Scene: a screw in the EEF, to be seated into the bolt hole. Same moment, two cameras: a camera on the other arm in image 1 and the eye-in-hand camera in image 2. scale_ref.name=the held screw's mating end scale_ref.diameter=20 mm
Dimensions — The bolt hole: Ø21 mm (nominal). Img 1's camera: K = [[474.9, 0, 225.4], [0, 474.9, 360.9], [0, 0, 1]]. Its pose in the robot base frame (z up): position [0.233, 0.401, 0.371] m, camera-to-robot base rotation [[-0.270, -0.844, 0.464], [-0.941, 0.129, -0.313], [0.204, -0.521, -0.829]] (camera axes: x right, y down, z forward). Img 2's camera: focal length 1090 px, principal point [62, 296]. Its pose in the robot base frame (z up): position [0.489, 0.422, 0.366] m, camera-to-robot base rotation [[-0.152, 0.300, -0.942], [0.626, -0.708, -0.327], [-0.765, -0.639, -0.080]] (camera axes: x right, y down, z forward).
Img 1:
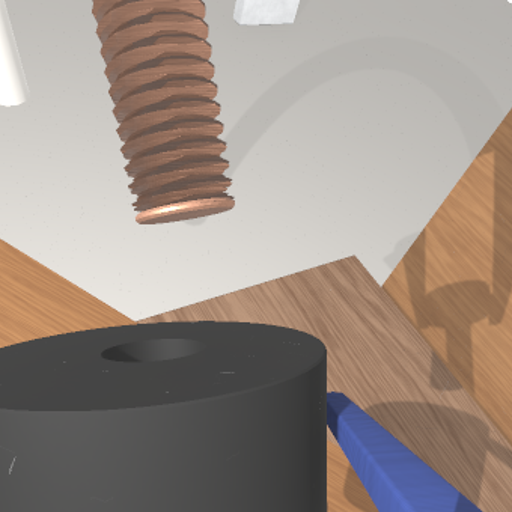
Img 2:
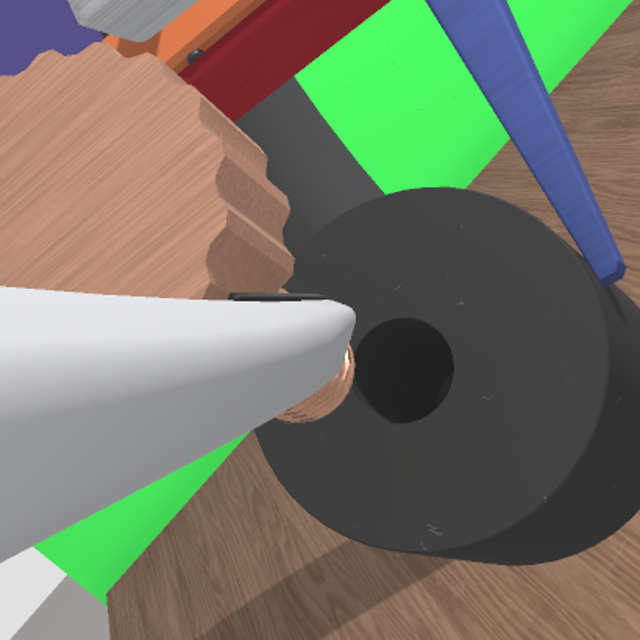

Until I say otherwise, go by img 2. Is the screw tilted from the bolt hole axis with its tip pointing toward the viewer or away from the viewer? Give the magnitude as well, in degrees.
away, 5°
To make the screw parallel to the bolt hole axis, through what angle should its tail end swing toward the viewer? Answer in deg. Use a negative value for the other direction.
-5
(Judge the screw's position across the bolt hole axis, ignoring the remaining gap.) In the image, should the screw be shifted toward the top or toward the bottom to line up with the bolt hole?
Toward the top
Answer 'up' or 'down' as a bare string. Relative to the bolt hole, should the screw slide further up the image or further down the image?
up
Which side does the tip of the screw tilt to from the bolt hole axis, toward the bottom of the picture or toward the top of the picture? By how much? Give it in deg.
down, 4°
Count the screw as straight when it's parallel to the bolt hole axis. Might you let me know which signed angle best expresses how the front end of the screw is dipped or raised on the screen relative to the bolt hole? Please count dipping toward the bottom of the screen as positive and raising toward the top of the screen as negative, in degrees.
+4°
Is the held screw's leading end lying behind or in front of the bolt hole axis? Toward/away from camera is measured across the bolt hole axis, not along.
behind
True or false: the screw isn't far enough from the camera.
False
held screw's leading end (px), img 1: [186, 216]
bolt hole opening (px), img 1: [153, 349]
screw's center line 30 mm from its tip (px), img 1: [155, 41]
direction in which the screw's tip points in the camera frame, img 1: [0.16, 0.96, 0.22]
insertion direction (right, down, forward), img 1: [0.05, 0.97, 0.24]
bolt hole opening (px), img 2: [400, 370]
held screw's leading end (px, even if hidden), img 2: [303, 370]
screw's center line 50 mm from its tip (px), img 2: [174, 298]
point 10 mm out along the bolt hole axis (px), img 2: [378, 360]
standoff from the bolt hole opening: 25.4 mm
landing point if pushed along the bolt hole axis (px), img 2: [365, 392]
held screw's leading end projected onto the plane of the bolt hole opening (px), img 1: [195, 345]
